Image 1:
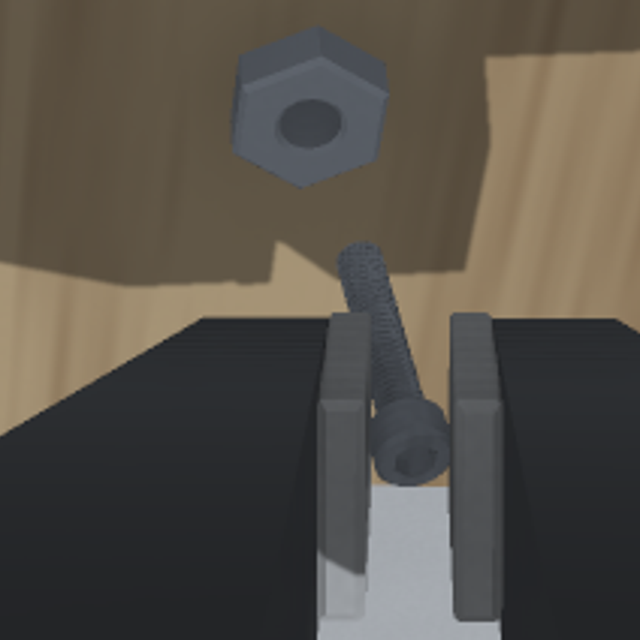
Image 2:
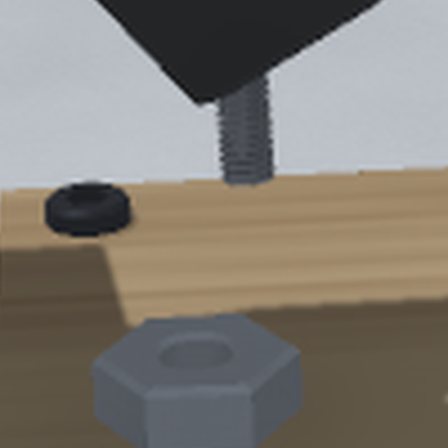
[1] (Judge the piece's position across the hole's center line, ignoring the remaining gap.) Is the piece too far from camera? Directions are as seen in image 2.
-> Yes
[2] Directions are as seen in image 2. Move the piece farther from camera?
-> No
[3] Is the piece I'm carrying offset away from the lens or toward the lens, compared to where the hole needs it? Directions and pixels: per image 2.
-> It's offset away from the lens.
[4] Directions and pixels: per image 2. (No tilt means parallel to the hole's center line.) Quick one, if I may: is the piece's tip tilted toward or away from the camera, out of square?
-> Toward
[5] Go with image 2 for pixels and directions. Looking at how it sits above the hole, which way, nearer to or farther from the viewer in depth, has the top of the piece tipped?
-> Away from the viewer
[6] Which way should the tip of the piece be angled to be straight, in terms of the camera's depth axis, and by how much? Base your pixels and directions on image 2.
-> Away from the camera, 6.3°
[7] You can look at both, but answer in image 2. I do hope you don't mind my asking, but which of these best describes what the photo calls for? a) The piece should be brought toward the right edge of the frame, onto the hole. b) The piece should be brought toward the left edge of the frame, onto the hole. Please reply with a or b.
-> b
